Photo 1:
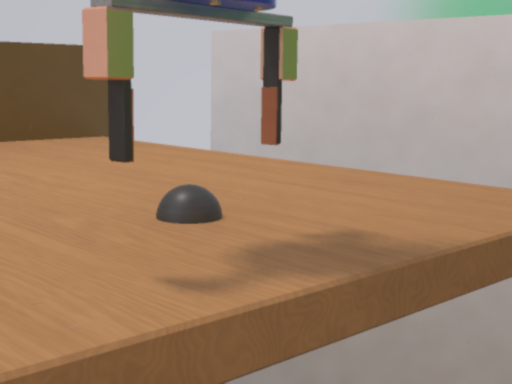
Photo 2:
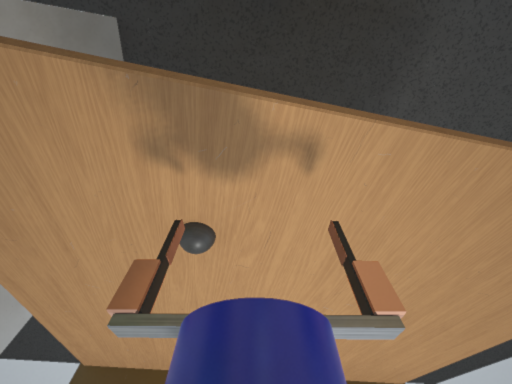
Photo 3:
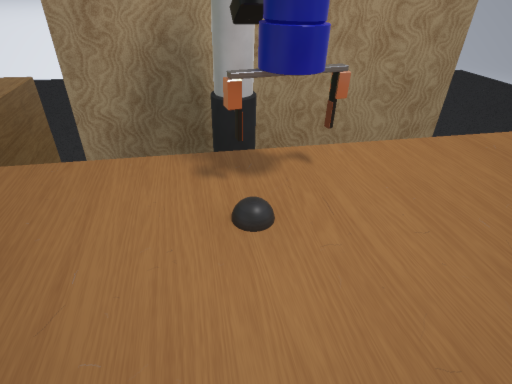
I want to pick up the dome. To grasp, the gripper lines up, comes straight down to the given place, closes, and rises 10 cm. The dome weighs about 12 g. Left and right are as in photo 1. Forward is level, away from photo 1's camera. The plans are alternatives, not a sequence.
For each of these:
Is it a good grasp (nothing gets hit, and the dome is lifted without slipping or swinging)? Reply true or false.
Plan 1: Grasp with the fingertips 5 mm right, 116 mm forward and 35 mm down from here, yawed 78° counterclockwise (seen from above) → false
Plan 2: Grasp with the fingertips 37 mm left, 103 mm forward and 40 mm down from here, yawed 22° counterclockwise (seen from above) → false
